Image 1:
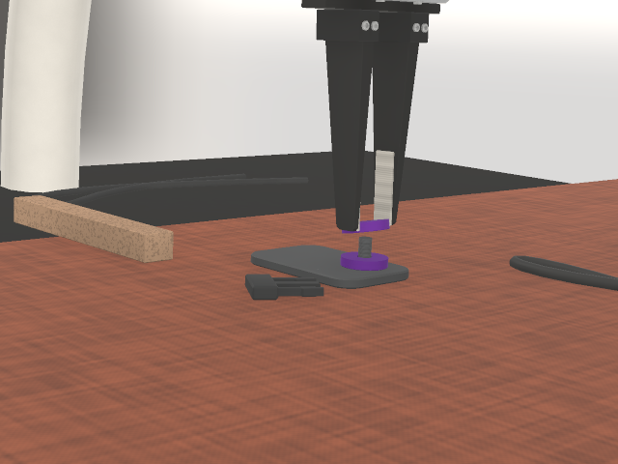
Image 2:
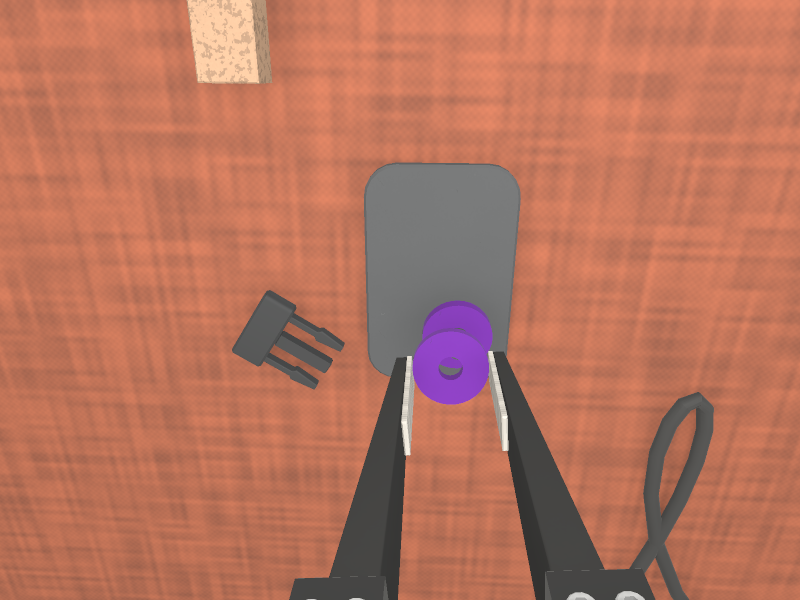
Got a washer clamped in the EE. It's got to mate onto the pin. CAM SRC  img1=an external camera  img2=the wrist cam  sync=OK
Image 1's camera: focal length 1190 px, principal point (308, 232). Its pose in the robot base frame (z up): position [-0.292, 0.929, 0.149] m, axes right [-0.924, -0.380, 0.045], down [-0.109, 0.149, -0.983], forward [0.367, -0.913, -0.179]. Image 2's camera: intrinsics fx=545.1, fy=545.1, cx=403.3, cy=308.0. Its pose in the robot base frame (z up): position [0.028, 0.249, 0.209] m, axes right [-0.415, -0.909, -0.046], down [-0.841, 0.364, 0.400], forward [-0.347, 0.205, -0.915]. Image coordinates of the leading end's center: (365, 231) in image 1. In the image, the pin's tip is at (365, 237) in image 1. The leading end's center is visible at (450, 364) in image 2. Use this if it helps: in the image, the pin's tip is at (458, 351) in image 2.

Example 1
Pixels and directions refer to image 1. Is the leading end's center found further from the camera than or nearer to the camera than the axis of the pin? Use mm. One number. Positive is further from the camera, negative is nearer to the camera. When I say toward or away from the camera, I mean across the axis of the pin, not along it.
-4.5
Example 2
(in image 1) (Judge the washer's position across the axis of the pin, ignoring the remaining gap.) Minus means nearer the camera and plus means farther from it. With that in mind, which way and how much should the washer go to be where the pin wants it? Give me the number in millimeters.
+4.5 mm
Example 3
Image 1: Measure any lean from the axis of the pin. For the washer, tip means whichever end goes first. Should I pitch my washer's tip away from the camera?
Yes.
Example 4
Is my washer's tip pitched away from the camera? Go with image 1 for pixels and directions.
No.
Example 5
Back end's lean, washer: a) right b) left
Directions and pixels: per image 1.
b
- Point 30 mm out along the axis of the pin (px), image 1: (368, 187)
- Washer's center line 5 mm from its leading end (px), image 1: (365, 222)
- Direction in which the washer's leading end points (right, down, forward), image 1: [0.10, 0.99, 0.04]
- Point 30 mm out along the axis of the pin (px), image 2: (462, 393)
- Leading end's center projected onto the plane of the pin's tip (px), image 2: (449, 357)
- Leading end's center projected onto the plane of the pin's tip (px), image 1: (365, 239)
